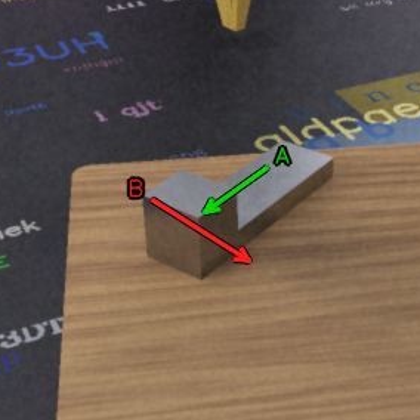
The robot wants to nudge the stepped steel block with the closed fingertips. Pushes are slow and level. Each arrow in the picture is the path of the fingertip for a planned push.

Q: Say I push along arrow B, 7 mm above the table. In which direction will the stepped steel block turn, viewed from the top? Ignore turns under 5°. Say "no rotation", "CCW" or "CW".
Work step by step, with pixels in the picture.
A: The push goes from (152, 200) to (248, 260).
In the picture, it goes mostly right.
The center of mass is at (229, 206). Projected to the push's height, it's at (229, 215).
The push's line passes below the center of mass.
Pushing right, below the center of mass, turns it counterclockwise.
Answer: CCW
